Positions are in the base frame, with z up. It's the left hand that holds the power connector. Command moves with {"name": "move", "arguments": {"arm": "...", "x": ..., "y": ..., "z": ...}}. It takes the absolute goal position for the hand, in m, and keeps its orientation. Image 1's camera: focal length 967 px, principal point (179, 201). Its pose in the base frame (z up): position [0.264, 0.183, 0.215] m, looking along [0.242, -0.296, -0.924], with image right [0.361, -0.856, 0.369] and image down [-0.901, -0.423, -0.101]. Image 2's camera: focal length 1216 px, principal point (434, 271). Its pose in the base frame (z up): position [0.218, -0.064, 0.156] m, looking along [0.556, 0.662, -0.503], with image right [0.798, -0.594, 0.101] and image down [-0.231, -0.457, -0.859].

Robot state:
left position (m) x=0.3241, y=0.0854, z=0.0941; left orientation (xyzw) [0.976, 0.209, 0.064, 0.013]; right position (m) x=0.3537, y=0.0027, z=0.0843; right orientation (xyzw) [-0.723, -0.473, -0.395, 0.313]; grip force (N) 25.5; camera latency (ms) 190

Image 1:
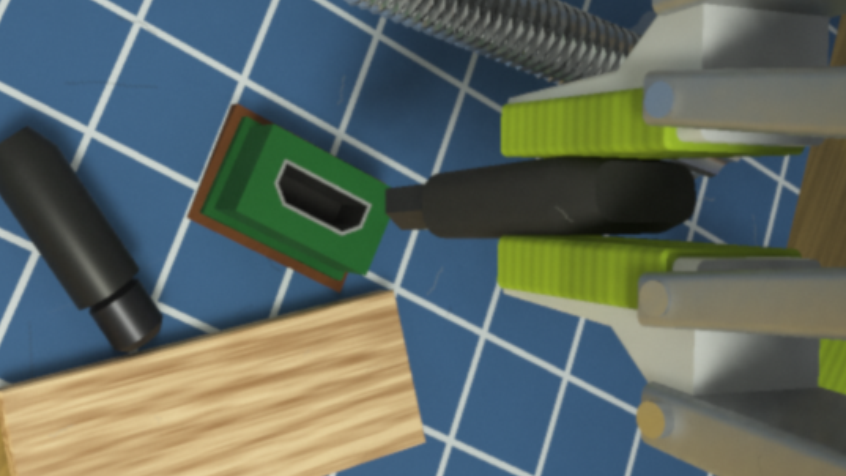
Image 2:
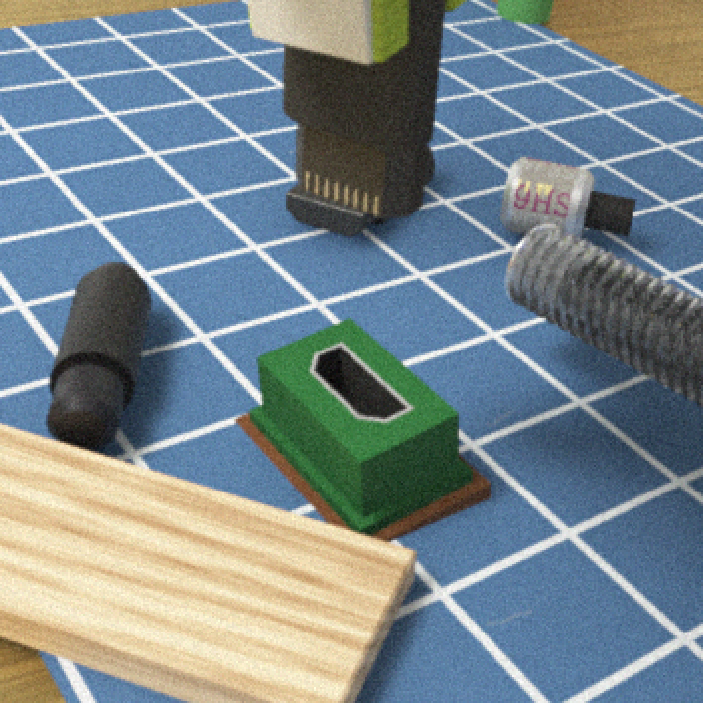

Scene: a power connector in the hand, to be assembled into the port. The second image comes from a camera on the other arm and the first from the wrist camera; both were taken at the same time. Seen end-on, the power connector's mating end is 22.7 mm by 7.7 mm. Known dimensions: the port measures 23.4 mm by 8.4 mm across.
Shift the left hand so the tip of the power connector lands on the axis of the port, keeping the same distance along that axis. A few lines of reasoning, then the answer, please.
Now at x=0.3241, y=0.0854, z=0.0941
Move by x=-0.0001, y=0.0025, z=0.0000
x: 0.3241 - 0.0001 = 0.3240
y: 0.0854 + 0.0025 = 0.0879
z: 0.0941 + 0.0000 = 0.0941
Final answer: {"name": "move", "arguments": {"arm": "left", "x": 0.3240, "y": 0.0879, "z": 0.0941}}
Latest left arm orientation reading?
[0.976, 0.209, 0.064, 0.013]
